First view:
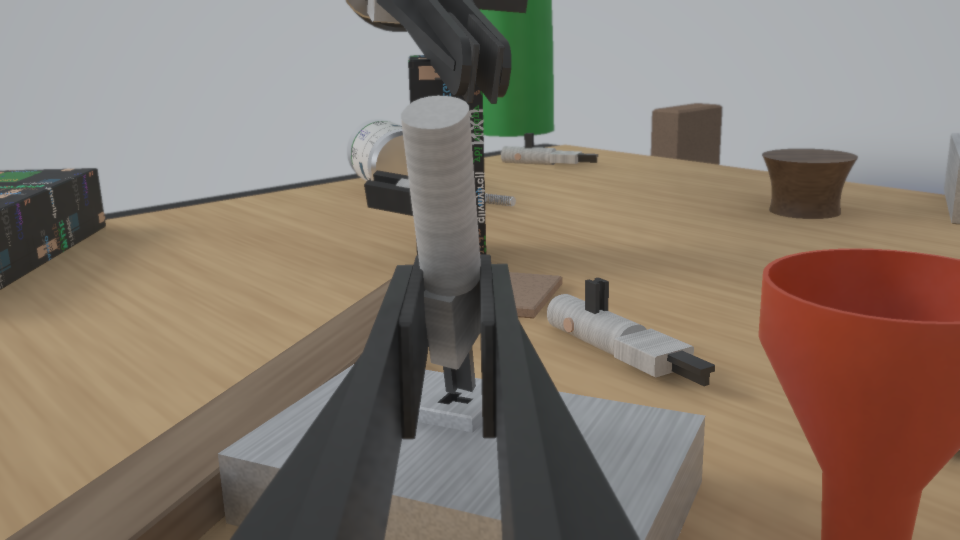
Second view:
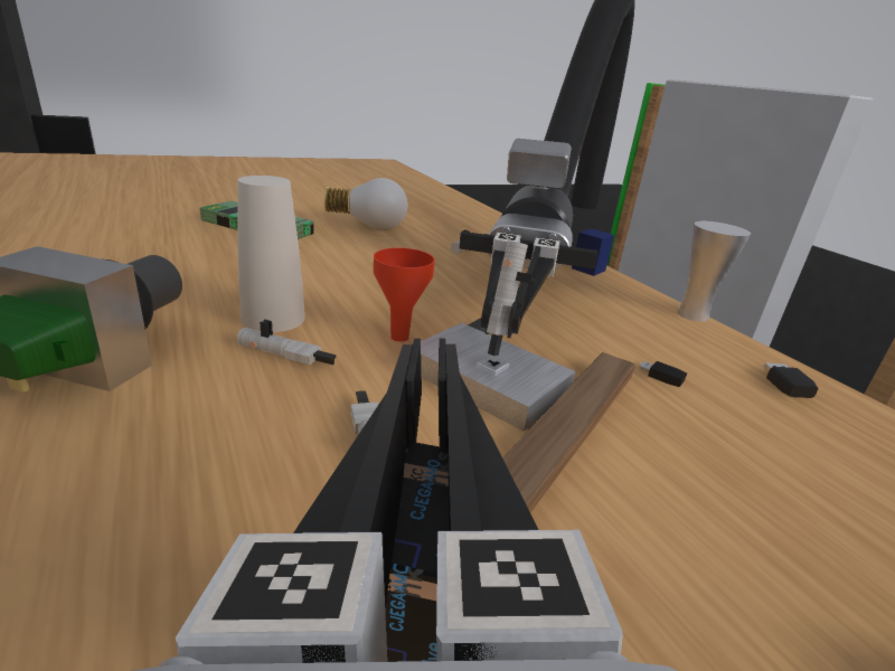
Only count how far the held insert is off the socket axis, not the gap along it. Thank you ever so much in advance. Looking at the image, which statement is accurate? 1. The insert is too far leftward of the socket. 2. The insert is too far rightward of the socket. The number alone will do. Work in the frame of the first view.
2
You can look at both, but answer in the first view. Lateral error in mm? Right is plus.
1.2 mm
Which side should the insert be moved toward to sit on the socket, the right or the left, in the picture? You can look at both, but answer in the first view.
left
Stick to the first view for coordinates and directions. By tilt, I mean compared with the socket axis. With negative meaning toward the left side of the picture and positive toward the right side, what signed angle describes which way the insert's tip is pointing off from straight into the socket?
+3°
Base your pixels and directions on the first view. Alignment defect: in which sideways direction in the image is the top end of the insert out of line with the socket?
Left
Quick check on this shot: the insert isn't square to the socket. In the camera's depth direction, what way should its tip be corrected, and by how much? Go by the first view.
Toward the camera, 21°
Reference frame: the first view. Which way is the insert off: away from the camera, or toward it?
toward
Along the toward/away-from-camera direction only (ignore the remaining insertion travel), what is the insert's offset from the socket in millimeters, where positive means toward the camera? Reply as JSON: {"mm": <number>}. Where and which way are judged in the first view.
{"mm": 2.1}
